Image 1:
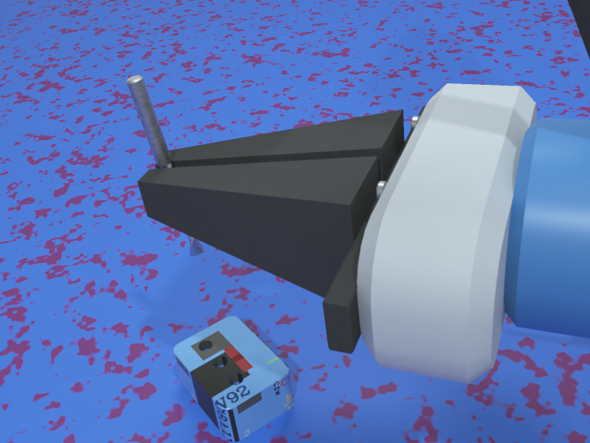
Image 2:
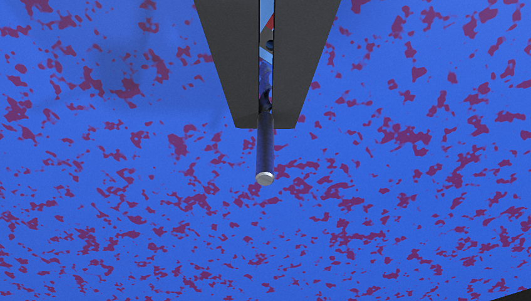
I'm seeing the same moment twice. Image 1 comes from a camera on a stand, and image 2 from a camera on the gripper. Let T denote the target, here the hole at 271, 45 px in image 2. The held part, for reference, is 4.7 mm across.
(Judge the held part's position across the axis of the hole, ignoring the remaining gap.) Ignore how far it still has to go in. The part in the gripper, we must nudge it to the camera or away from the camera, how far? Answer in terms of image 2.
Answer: Away from the camera, 3.5 mm.
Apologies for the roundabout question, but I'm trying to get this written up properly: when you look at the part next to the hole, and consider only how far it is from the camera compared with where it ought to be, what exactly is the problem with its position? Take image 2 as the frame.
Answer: It's too close to the camera
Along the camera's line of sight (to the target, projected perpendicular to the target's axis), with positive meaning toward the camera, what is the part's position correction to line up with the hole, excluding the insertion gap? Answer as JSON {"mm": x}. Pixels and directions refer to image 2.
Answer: {"mm": -3.5}
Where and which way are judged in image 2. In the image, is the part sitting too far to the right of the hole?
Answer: No
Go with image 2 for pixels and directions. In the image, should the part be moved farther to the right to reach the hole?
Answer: Yes
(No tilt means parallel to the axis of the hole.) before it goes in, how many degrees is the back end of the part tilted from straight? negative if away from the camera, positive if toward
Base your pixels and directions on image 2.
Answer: -7°
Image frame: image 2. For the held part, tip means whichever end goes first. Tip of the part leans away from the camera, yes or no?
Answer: No
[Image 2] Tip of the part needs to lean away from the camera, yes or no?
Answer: Yes
